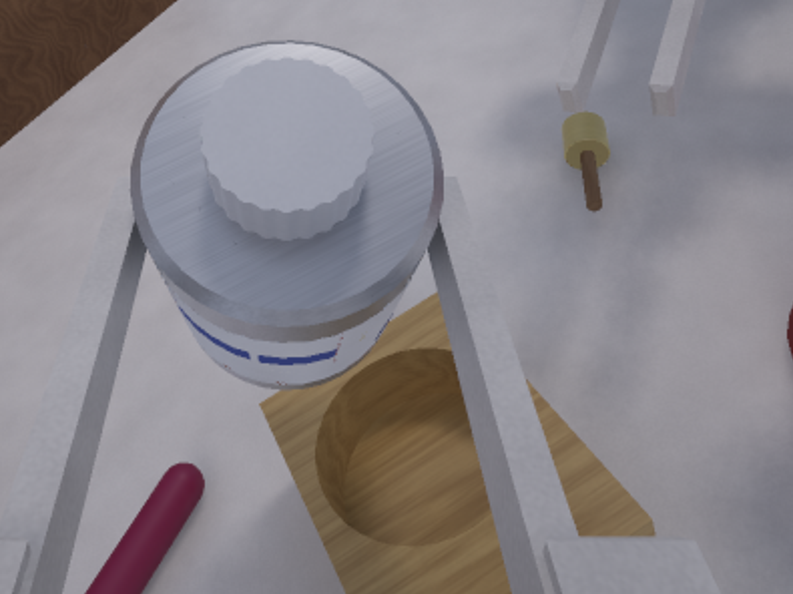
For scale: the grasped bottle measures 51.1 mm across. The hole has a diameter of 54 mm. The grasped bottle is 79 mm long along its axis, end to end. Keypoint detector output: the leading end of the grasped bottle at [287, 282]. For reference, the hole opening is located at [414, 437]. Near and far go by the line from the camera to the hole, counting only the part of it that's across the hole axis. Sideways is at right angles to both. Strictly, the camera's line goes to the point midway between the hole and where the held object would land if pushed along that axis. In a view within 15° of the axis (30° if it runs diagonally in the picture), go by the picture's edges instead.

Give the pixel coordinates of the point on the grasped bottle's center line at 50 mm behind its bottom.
[287, 205]

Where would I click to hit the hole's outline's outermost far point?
[370, 363]

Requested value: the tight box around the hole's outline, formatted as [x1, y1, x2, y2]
[315, 348, 522, 545]

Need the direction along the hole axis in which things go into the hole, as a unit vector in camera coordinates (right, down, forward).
[0.38, 0.72, 0.58]

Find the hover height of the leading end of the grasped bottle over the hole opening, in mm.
47 mm

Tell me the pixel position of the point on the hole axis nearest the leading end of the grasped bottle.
[354, 326]

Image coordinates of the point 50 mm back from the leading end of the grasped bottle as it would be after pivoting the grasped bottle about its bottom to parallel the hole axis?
[194, 127]

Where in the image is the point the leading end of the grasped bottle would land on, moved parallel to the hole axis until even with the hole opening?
[350, 390]

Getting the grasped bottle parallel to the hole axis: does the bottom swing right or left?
right

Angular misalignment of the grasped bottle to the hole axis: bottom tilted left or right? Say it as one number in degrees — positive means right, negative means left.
-9

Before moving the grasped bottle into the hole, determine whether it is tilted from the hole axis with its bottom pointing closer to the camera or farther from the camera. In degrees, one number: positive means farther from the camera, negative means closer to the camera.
+33

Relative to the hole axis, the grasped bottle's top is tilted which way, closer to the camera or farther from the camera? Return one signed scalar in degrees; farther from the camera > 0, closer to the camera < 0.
-33

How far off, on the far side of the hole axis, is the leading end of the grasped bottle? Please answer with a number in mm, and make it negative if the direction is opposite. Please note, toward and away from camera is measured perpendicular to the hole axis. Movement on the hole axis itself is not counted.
+23

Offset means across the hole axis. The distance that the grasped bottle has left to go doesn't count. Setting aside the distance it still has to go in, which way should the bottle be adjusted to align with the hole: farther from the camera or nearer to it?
Nearer

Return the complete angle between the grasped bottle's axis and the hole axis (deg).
34 degrees
